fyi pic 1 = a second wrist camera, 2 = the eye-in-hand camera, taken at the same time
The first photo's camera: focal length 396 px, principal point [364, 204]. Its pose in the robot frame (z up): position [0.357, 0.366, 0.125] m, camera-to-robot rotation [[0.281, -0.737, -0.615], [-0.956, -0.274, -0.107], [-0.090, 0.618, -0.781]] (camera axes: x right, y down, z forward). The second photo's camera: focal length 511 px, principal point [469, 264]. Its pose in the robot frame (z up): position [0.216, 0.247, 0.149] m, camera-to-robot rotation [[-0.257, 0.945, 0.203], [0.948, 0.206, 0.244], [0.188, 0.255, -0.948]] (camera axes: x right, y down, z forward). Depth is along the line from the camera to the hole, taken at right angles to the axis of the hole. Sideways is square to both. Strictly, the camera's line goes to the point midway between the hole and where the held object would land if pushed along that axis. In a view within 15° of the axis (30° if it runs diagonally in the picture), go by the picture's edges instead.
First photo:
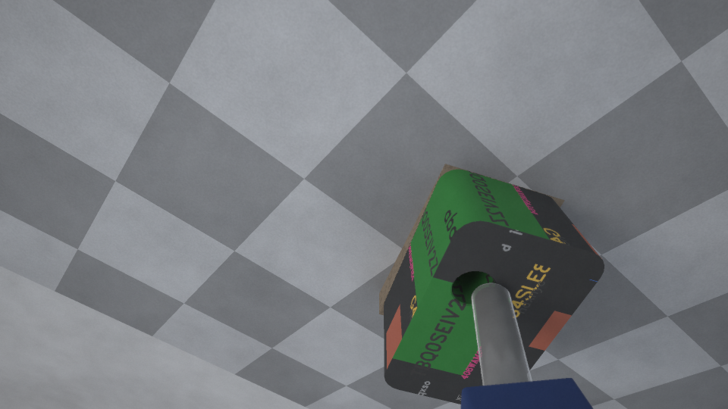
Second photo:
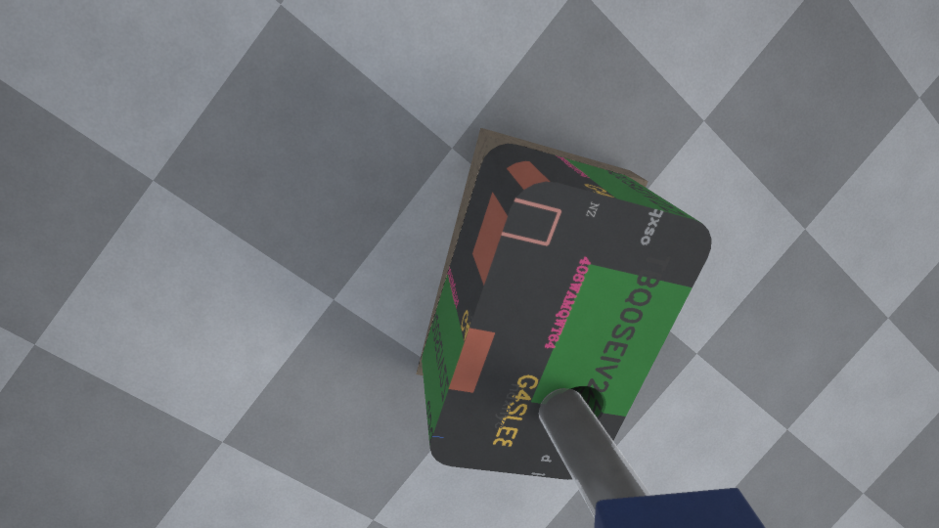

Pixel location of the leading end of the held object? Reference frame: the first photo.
[490, 295]

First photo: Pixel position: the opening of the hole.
[473, 288]

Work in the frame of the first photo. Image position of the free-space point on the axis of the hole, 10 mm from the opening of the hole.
[480, 311]

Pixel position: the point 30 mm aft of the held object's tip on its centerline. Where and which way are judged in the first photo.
[506, 379]

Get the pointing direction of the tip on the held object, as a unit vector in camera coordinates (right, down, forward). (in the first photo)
[0.14, -0.50, 0.85]

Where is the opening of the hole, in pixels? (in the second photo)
[578, 408]

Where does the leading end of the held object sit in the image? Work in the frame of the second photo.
[559, 406]

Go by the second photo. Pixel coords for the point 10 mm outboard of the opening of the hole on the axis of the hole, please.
[592, 437]

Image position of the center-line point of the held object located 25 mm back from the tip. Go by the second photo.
[607, 482]

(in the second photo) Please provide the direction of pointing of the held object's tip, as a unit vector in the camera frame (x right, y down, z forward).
[-0.24, -0.38, 0.89]

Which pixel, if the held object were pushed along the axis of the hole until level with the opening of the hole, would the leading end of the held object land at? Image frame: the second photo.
[558, 404]

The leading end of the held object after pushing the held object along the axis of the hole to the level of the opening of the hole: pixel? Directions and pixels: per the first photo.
[489, 294]

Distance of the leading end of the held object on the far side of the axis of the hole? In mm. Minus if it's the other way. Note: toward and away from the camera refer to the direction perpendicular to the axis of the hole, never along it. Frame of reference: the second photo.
-4.0

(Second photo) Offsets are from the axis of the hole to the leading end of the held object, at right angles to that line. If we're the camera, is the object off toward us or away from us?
toward us

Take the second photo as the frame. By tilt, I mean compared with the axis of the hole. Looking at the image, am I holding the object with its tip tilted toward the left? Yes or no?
Yes
